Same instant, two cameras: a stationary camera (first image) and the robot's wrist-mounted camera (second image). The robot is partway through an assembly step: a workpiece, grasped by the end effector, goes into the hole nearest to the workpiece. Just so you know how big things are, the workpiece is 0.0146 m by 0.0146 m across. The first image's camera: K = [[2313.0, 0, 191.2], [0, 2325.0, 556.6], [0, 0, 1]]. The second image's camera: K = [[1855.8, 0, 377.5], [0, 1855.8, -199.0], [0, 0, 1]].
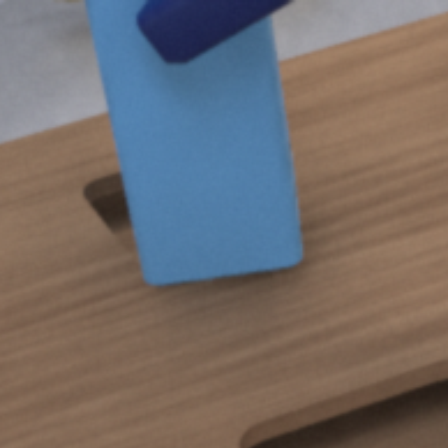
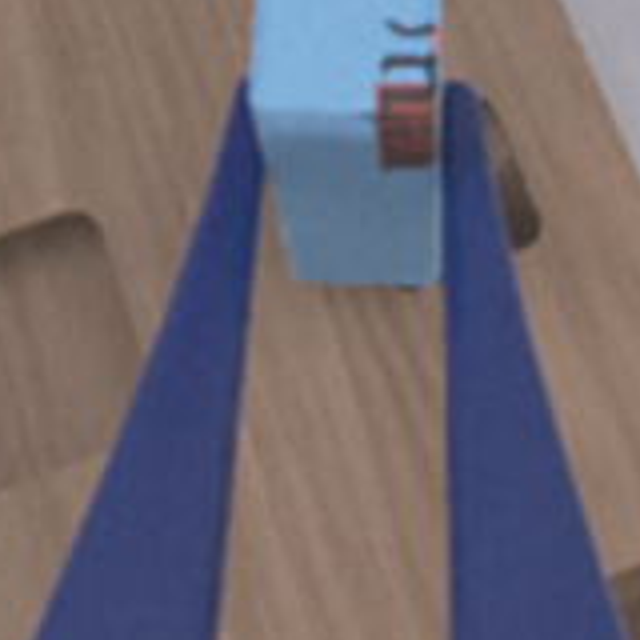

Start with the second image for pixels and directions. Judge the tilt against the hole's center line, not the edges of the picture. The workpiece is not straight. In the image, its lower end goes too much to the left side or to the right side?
right
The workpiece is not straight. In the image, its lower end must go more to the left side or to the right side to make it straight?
left
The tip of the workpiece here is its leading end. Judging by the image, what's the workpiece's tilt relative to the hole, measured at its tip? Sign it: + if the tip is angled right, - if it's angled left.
3°
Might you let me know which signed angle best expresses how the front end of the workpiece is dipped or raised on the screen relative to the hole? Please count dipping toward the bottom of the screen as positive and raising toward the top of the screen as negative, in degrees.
+5°
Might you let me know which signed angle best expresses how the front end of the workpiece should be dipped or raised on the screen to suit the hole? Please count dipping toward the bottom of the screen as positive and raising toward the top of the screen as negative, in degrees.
-5°
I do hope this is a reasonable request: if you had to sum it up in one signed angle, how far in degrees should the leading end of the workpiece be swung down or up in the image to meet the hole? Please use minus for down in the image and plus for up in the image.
+5°
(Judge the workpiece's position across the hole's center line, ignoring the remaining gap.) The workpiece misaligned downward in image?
Yes
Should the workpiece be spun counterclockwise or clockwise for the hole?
Counterclockwise
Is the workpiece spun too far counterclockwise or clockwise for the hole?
Clockwise
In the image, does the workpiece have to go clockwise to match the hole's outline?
No.
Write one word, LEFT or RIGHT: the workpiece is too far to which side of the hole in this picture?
LEFT
